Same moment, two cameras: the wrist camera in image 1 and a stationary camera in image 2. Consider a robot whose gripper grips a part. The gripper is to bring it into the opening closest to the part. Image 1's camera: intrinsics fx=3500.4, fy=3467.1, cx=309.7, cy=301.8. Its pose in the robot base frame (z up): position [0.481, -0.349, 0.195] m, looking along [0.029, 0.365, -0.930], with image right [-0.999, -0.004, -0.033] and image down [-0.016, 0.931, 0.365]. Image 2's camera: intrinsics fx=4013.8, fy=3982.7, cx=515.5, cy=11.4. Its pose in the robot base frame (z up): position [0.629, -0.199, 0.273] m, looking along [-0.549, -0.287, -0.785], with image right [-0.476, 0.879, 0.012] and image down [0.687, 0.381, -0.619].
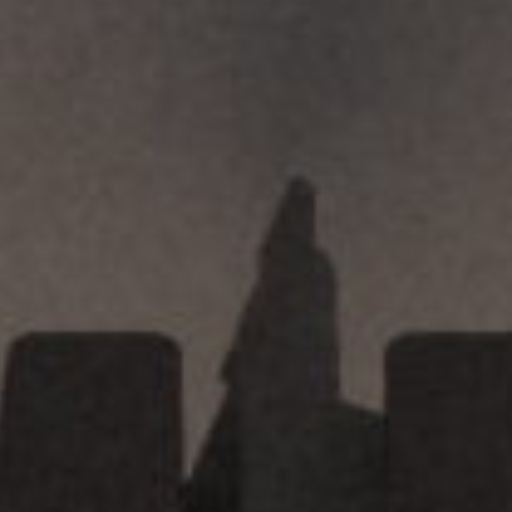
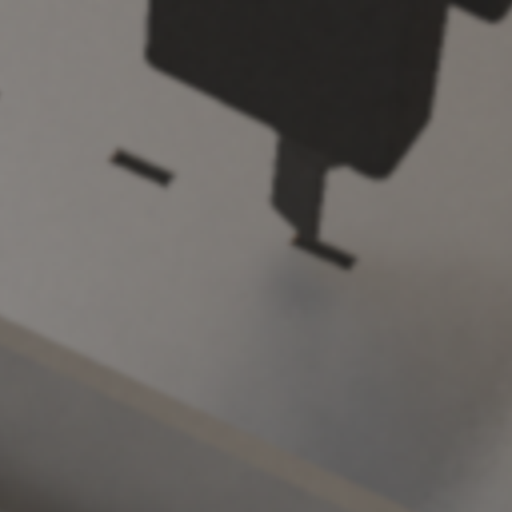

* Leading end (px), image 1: (284, 214)
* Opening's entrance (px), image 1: (299, 232)
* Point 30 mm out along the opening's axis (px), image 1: (274, 478)
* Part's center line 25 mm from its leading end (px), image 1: (284, 462)
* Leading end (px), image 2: (294, 222)
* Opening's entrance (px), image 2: (324, 250)
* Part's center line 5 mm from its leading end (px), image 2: (298, 182)
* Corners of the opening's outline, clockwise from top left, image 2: (299, 230), (357, 257), (348, 269), (290, 243)
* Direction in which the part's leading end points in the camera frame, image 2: [-0.11, 0.61, 0.79]
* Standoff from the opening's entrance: 3.0 mm
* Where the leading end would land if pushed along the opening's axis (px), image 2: (295, 245)
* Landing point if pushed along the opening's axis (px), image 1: (286, 194)
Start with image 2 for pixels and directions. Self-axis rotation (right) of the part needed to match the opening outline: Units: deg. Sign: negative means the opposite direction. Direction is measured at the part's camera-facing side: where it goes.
21
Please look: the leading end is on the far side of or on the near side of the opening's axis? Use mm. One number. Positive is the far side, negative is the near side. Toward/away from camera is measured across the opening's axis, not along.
0.6
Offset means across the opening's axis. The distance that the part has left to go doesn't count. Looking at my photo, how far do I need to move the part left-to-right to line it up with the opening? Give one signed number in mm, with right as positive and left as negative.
+2.1 mm
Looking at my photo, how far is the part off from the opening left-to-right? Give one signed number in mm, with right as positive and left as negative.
-2.1 mm
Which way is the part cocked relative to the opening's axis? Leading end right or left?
Left
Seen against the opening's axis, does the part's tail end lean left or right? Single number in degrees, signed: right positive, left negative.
6
